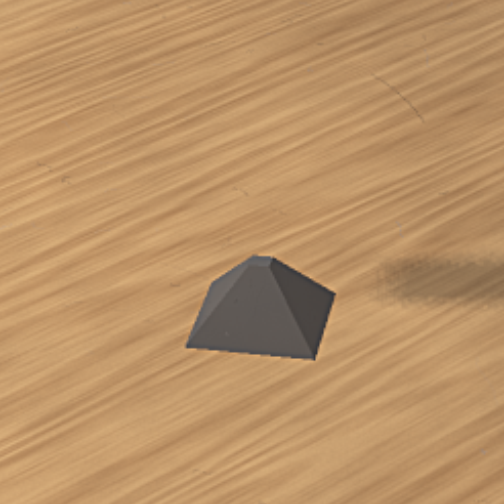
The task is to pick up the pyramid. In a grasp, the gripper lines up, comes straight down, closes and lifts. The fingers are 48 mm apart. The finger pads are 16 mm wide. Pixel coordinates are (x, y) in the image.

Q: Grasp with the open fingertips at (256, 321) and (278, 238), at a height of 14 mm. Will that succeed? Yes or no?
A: No
